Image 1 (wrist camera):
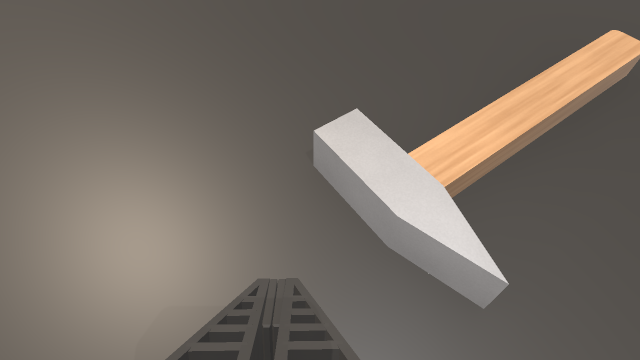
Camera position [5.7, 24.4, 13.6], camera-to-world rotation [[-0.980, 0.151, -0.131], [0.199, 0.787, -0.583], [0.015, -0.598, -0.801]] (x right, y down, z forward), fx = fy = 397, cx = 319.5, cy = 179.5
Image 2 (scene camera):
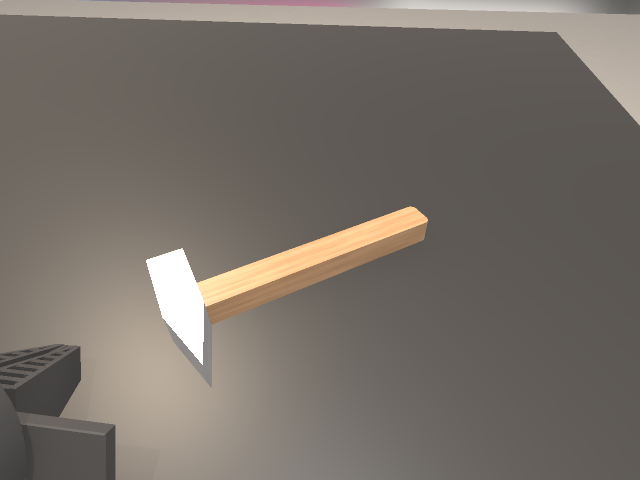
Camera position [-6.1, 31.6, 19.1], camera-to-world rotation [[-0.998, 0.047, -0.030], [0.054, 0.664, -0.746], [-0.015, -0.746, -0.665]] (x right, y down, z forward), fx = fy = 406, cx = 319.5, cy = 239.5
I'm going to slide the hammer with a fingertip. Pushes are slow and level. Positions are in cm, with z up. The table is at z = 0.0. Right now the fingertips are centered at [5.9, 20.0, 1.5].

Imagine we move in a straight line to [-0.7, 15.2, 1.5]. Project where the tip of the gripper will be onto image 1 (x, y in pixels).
[427, 155]

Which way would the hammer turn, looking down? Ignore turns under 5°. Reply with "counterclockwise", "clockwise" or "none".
none
